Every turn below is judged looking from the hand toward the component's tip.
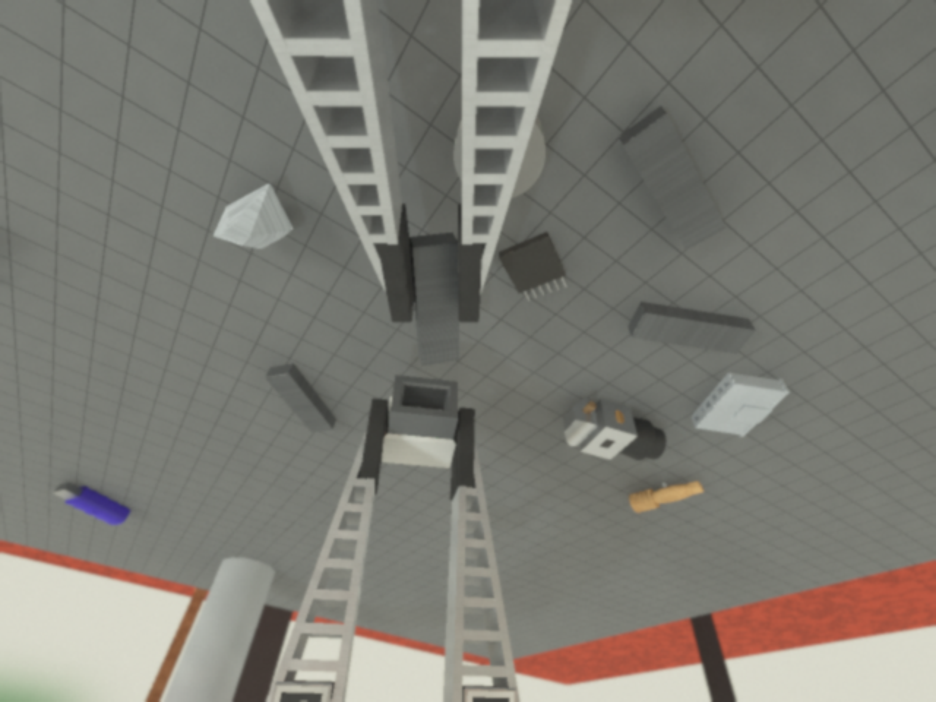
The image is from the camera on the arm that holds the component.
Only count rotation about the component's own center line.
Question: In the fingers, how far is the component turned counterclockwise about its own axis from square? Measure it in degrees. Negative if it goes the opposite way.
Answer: 14
